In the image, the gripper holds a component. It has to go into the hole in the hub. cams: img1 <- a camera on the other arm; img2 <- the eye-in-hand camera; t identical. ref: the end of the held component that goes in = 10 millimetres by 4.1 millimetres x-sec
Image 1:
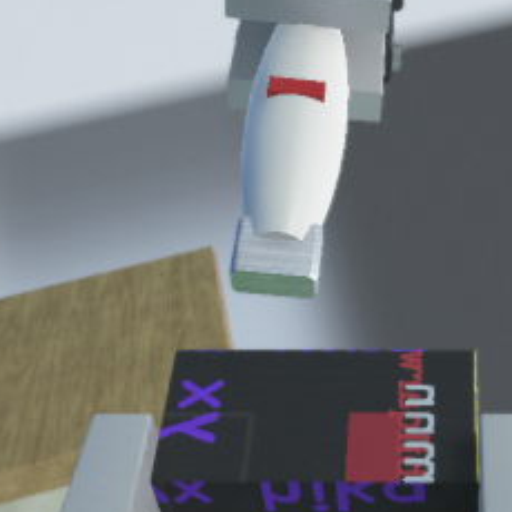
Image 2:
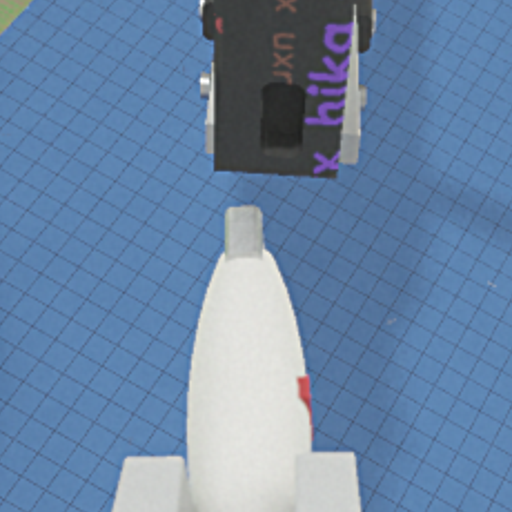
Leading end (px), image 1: (273,284)
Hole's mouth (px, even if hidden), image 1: (285,392)
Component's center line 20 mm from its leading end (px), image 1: (290,163)
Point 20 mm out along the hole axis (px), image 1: (301,253)
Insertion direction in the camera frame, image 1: [0.00, 0.76, -0.65]
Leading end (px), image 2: (246,237)
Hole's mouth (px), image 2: (282,121)
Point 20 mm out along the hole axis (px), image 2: (277,225)
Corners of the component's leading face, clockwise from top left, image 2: (225,207), (259,205), (266,266), (233,268)
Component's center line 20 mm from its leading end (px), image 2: (248,361)
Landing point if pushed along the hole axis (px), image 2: (253,141)
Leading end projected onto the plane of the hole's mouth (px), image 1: (256,413)

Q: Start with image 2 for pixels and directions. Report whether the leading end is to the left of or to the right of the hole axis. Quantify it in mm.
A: 3.5 mm left

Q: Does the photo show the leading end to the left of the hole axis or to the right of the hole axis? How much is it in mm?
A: 3.5 mm left

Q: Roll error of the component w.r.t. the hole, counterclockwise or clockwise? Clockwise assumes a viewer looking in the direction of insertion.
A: Counterclockwise

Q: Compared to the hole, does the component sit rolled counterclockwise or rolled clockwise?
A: Counterclockwise

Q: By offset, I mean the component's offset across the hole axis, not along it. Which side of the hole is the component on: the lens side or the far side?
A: the far side

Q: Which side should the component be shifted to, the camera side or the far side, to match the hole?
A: The camera side, 3.5 mm.

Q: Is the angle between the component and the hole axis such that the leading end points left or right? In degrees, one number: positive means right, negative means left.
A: -3

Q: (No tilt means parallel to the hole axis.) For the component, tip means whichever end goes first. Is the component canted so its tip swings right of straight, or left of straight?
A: Left
